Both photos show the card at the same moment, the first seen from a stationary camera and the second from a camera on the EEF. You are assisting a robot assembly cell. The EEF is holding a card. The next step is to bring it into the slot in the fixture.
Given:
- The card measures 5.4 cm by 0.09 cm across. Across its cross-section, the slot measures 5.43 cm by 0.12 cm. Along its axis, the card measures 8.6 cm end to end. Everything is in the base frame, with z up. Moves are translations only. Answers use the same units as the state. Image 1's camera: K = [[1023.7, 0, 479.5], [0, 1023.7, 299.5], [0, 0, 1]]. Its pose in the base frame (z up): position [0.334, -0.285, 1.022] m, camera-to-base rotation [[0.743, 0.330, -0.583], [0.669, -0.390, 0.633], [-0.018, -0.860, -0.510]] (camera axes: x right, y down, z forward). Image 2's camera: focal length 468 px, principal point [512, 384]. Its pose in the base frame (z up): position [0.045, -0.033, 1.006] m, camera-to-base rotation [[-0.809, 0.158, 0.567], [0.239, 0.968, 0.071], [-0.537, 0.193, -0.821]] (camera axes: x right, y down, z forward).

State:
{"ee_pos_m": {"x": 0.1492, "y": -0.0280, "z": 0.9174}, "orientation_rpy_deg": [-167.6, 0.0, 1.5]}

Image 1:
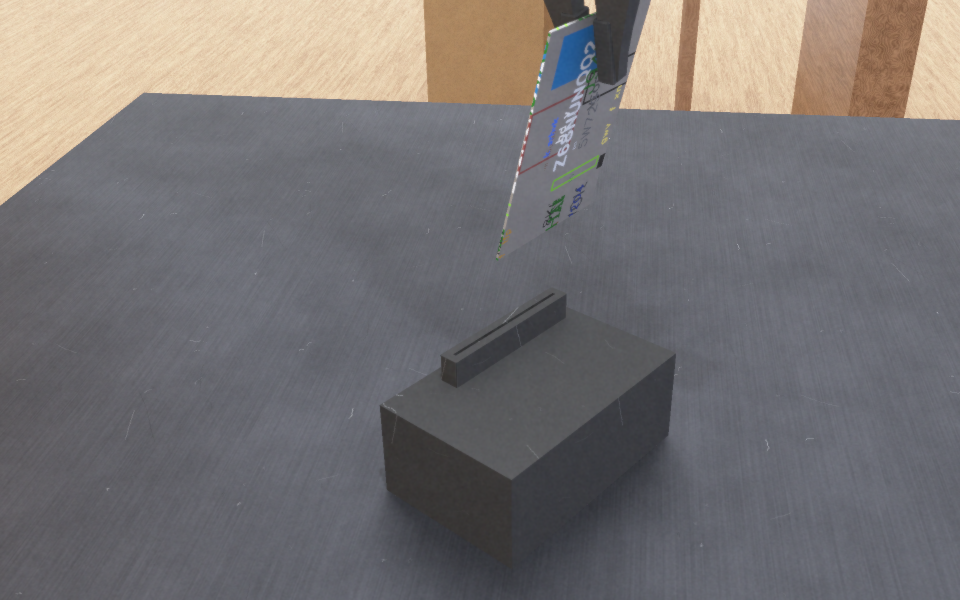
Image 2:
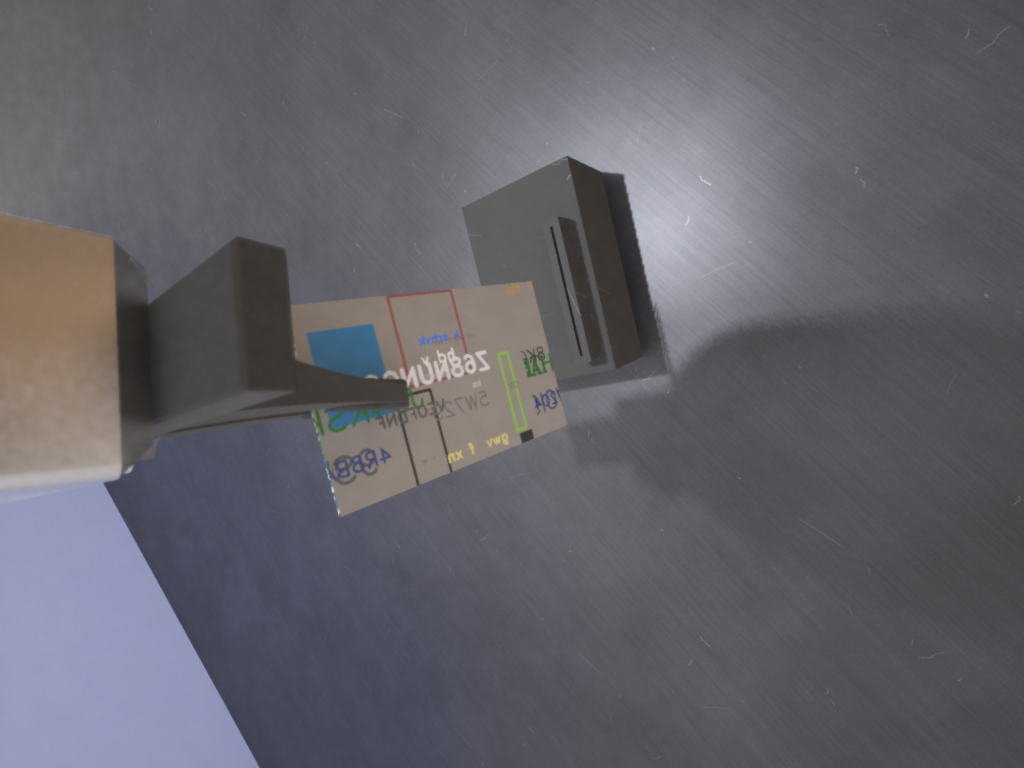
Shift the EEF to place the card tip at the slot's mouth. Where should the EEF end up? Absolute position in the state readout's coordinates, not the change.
{"x": 0.1501, "y": -0.0503, "z": 0.8896}

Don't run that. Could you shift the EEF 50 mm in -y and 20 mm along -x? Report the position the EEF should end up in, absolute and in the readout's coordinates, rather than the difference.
{"x": 0.1292, "y": -0.0780, "z": 0.9174}

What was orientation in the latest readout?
[-167.6, 0.0, 1.5]
